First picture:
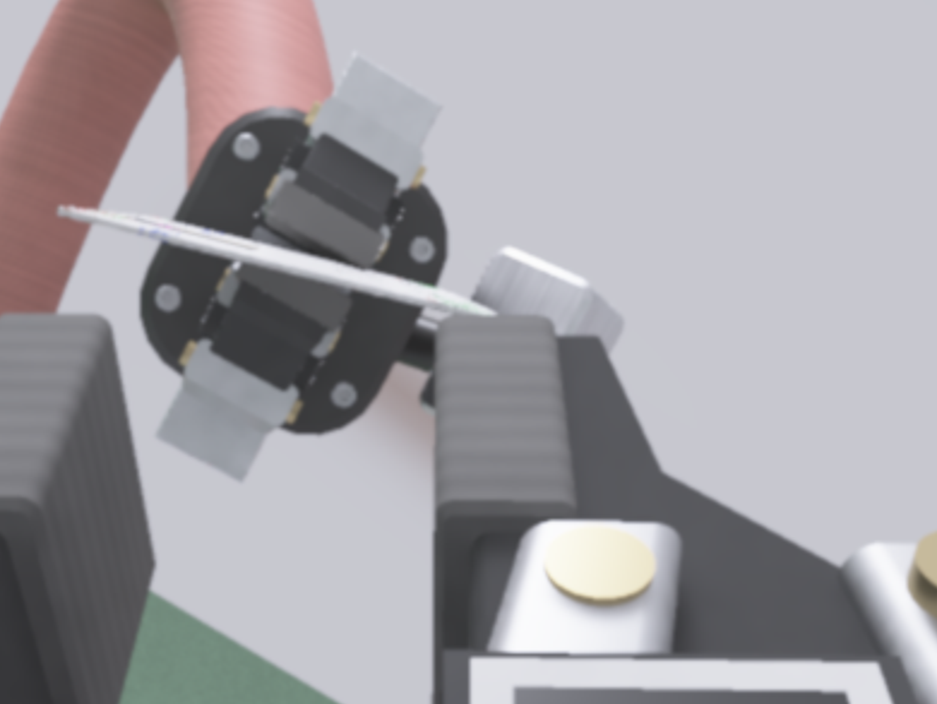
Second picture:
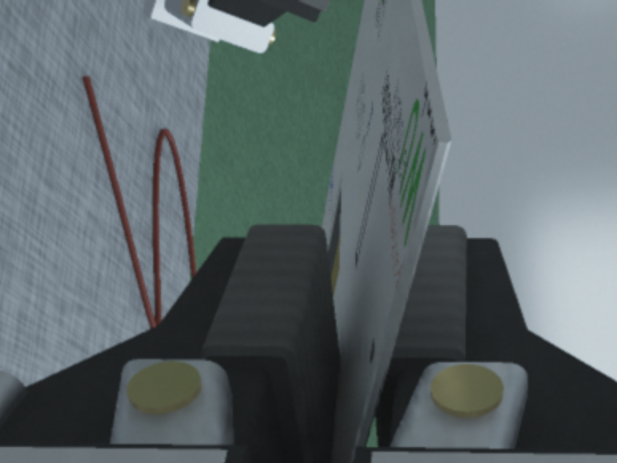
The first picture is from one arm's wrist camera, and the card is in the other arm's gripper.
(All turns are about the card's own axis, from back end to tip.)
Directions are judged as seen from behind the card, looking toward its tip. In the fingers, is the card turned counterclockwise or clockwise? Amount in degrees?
Clockwise, 15°
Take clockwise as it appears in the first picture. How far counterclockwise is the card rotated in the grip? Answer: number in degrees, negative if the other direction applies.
15
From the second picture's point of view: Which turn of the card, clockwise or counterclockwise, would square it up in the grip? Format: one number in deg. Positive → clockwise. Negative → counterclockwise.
-15
